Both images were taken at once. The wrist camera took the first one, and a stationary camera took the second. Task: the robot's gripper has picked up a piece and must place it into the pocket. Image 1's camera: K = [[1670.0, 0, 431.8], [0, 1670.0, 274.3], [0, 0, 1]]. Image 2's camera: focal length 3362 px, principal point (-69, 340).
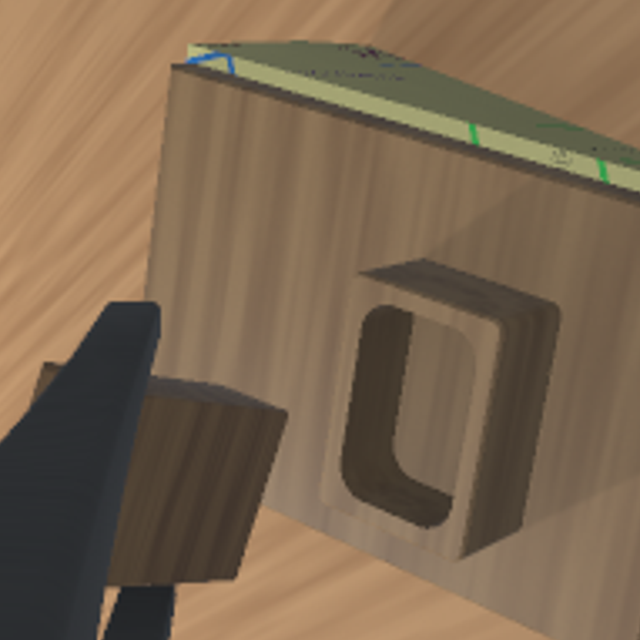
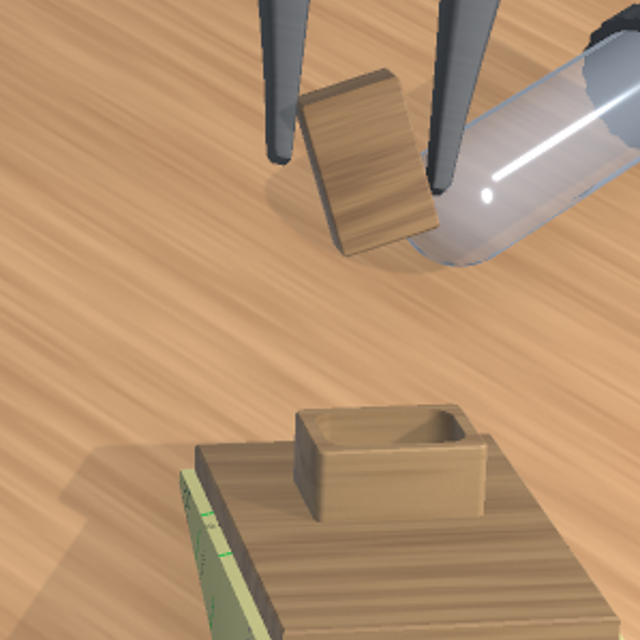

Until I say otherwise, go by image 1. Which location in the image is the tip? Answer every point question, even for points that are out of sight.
(229, 481)
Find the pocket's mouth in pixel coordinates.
(405, 416)
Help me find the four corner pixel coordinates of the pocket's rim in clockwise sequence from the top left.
(366, 295), (481, 337), (446, 538), (335, 489)
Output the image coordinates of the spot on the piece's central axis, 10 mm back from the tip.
(171, 479)
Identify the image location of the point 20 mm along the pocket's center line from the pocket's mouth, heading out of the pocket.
(300, 453)
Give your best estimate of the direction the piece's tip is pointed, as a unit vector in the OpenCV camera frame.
[0.44, 0.13, 0.89]
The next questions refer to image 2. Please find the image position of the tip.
(387, 237)
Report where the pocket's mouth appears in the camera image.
(390, 427)
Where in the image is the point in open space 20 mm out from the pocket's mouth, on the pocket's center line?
(394, 321)
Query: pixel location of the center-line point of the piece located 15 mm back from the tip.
(365, 158)
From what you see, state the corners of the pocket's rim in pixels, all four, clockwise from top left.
(311, 413), (448, 408), (471, 441), (330, 446)
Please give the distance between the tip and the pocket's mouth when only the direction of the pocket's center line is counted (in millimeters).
35
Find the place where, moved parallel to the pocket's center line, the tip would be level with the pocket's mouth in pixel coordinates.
(379, 422)
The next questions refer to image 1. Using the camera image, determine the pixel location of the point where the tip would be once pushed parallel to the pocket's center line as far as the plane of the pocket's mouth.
(424, 412)
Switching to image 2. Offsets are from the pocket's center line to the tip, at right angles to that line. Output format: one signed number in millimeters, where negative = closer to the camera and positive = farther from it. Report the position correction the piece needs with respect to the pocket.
-2
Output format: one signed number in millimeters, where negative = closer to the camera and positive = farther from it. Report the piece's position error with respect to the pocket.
2
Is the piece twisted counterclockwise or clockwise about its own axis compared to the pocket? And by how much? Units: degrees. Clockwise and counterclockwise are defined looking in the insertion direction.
0°
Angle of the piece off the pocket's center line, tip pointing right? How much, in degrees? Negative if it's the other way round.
17
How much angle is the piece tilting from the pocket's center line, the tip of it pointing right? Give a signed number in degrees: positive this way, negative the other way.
17
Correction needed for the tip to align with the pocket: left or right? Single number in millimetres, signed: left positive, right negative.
-2
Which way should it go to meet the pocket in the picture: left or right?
Right
